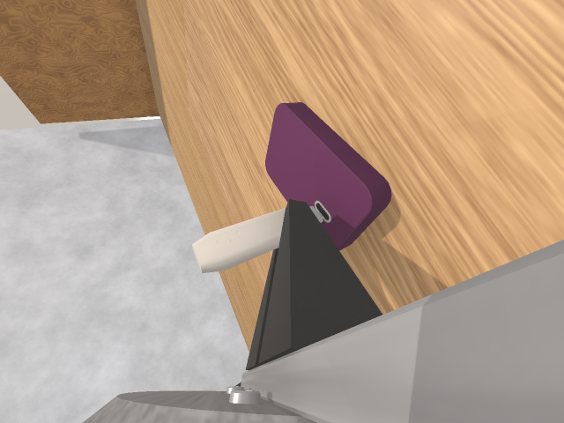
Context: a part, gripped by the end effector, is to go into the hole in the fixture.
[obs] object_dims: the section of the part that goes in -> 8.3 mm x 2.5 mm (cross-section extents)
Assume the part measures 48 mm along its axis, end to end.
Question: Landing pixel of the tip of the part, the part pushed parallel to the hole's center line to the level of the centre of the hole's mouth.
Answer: (322, 211)

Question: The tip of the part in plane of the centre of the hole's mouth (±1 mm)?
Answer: no

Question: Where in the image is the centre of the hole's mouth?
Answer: (322, 211)

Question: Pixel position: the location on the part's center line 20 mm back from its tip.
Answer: (275, 229)

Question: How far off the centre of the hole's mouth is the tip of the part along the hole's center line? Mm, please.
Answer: 2.8 mm

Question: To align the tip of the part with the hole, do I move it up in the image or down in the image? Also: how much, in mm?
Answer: 0.1 mm up

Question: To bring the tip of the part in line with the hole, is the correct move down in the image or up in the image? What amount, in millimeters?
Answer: 0.1 mm up

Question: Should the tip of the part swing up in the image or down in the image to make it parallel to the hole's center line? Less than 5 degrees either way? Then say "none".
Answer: none

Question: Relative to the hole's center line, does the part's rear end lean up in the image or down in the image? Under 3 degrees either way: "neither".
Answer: neither

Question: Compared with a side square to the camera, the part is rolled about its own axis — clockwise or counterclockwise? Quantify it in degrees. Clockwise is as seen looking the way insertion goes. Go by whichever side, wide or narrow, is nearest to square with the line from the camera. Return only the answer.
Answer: 26 degrees counterclockwise

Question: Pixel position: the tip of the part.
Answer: (317, 213)

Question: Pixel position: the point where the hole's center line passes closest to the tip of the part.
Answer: (317, 213)
